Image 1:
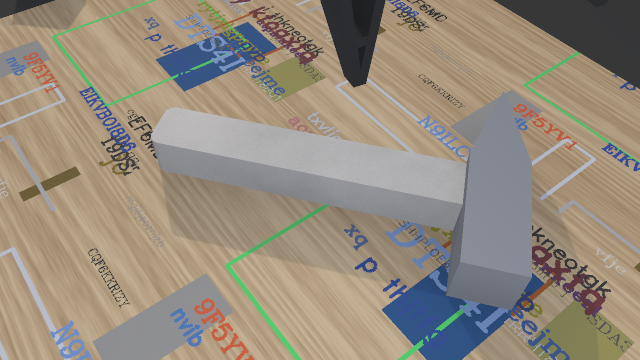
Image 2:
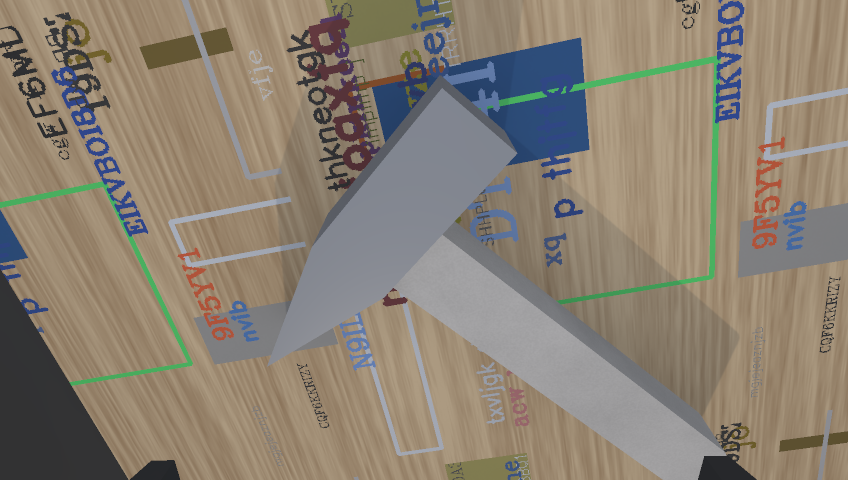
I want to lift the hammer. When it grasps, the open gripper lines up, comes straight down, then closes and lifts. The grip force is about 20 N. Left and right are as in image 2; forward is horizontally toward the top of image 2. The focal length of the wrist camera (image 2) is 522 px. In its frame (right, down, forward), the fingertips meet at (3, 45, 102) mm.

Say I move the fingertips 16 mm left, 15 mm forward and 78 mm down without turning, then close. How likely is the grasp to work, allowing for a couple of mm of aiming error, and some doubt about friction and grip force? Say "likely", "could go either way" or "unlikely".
could go either way

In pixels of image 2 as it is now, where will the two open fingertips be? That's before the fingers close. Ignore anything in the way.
(224, 240) and (543, 235)

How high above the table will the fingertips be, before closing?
21 mm
